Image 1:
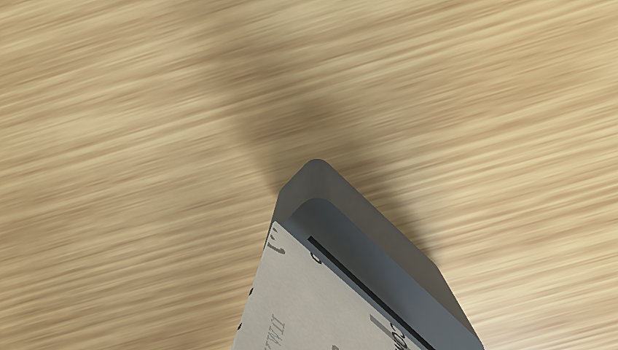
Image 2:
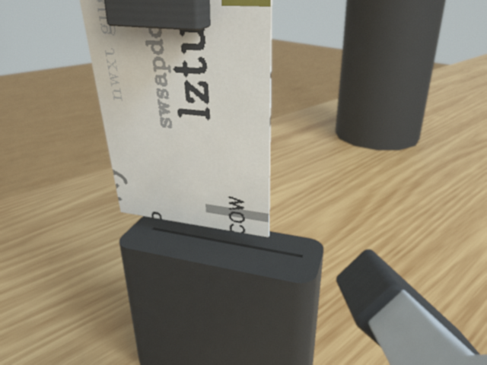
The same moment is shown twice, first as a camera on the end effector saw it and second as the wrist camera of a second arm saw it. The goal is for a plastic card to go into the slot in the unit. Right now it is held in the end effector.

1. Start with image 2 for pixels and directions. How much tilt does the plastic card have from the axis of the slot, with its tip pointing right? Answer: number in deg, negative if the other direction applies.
1.1

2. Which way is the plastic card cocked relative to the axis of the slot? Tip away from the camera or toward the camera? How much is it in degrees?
Away, 2.7°

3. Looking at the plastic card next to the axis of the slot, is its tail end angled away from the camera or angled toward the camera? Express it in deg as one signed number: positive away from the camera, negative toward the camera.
-2.7

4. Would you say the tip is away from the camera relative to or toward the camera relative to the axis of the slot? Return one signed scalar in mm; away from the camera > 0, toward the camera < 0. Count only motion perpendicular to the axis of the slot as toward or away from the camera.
3.4

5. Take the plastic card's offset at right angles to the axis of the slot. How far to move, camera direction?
3.4 mm toward the camera.
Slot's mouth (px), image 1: x=381, y=303
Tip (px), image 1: x=350, y=289
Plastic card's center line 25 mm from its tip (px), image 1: x=354, y=340
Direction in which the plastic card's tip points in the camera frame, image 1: [0.05, -0.24, 0.97]
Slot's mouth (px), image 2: x=223, y=241
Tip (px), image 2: x=191, y=223
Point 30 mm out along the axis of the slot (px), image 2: x=220, y=160
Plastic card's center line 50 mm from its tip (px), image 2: x=177, y=77
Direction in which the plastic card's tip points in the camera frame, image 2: [0.02, 0.87, 0.49]
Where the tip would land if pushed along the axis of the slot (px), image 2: x=192, y=238
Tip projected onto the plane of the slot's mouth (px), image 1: x=349, y=280
